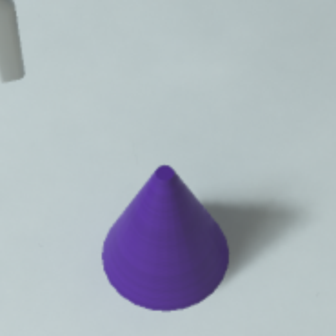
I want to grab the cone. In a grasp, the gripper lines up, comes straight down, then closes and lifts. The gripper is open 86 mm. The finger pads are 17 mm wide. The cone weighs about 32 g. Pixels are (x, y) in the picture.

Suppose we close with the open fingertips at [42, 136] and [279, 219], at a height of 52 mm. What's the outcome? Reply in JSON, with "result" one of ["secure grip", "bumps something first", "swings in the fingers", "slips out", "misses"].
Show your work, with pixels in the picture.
Way in: clear.
The fingers overlap it by 3 mm from their tips.
Width at the pads: 8 mm
Once gripped, the pads press on it about 20° from head-on.
Weight: about 32 g
Center of mass: [165, 232], 0 mm horizontally from the middle of where it's gripped
The pads can hold that.
Answer: {"result": "secure grip"}
